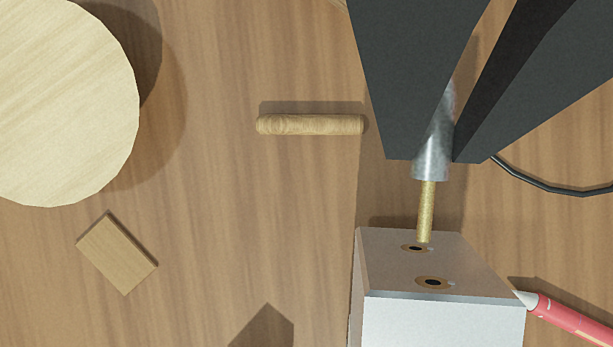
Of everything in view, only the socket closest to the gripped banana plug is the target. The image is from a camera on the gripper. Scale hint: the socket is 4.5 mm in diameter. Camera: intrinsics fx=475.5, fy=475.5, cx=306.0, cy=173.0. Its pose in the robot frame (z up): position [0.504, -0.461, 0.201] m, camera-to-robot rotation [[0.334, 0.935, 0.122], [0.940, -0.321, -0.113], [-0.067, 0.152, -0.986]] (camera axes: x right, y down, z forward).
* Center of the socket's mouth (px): (432, 282)
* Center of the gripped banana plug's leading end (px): (422, 241)
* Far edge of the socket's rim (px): (433, 279)
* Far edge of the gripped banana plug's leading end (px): (423, 240)
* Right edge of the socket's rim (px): (441, 283)
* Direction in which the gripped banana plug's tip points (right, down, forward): [-0.05, 0.99, 0.15]
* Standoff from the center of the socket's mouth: 11.2 mm
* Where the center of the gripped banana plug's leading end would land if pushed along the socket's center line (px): (419, 280)

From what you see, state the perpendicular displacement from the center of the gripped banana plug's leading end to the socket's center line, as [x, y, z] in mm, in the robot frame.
[1.3, 3.2, 0.8]

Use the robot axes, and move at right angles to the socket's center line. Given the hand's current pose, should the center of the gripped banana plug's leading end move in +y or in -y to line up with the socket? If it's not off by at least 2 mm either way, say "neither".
+y
